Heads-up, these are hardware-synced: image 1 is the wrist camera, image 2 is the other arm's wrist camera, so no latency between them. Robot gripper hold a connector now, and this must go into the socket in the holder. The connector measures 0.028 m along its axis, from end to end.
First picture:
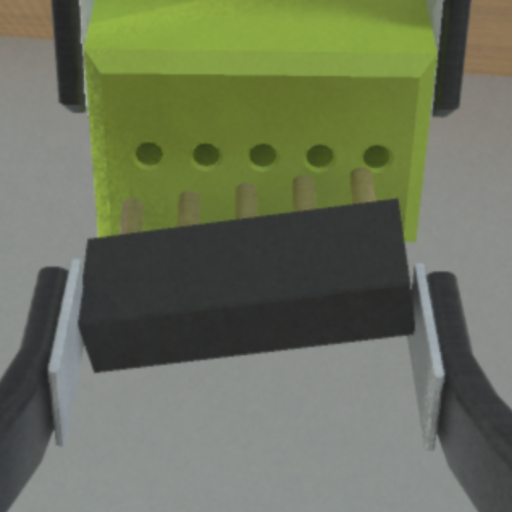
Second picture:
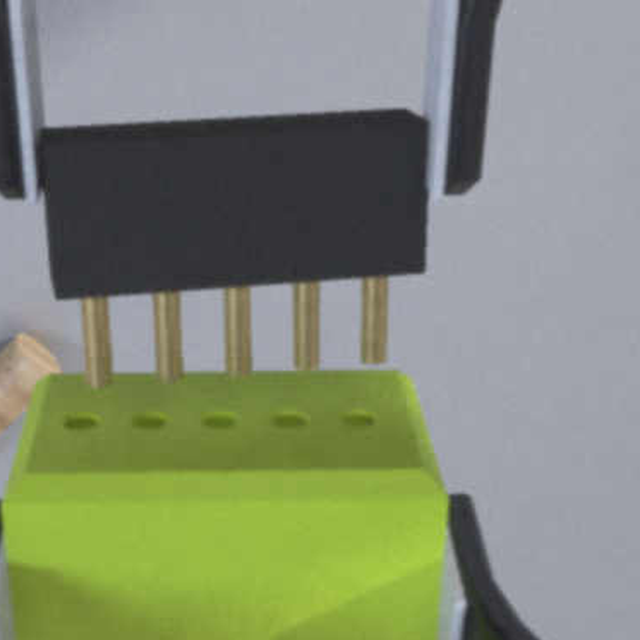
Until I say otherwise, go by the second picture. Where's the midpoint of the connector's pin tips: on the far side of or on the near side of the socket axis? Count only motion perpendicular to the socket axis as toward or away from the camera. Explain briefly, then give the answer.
The second picture: leading end at (238, 371), socket at (219, 419)
The first picture: leading end at (246, 191), socket at (262, 157)
Let g be the gap along the axis, d the offset away from the second picture's camera, and s the offset to the right in the second picture
s ≈ 2.3 mm
In the second picture it looks 5.5 mm out along the axis: 0.9 g + 0.43 d = 5.5
In the first picture it looks 4.7 mm out along the axis: 0.53 g + 0.85 d - 0.02 s = 4.7
Solving: g = 4.9 mm, d = 2.5 mm
So: Far side
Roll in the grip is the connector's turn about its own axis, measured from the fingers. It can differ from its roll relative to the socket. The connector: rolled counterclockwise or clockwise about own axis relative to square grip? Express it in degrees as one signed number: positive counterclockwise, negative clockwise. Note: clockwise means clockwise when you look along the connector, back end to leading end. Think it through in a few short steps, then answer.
Across its leading end, its midline runs from (86, 383) to (385, 359)
Square in the fingers, that would run from (86, 375) to (390, 367)
So it's rolled about 10° counterclockwise
So: 10
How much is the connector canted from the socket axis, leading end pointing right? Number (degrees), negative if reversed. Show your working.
Leading end at (238, 371)
20 mm back along its center line: (235, 197)
If it were straight, that would be at (237, 200)
The difference has a component of 2.7 px left
At about 9.22 px/mm, that's 2.7 / 9.22 = 0.3 mm
Its back end leans asin(0.3 / 20) = 1° that way, so its leading end points right
So: 1
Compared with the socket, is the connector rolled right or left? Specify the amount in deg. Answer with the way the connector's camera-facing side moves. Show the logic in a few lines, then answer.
Across its leading end, its midline runs from (86, 383) to (385, 359)
Matched to the socket, that would run from (86, 375) to (390, 367)
So it's rolled about 10° right
So: Right, 10°
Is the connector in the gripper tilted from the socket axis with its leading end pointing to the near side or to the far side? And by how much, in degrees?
Near side, 4°
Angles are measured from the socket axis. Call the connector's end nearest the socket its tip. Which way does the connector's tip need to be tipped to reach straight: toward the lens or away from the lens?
Away from the lens, by 4°.
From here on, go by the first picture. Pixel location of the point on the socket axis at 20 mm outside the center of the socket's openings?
(263, 240)
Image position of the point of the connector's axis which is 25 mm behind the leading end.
(247, 314)
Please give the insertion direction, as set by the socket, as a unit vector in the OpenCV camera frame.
[0.00, -0.63, 0.78]
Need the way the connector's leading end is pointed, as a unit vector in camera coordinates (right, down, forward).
[-0.01, -0.68, 0.73]
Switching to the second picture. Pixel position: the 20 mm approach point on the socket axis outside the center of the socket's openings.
(217, 252)
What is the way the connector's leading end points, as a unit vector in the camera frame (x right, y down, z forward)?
[0.02, 0.90, 0.43]
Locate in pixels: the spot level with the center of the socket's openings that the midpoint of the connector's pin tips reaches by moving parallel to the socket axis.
(238, 409)
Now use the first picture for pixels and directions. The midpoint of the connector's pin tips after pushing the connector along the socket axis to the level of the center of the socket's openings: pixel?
(246, 172)
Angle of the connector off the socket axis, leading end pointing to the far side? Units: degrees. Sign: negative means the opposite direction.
-4
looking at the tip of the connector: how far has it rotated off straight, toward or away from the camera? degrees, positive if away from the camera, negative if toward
-4°
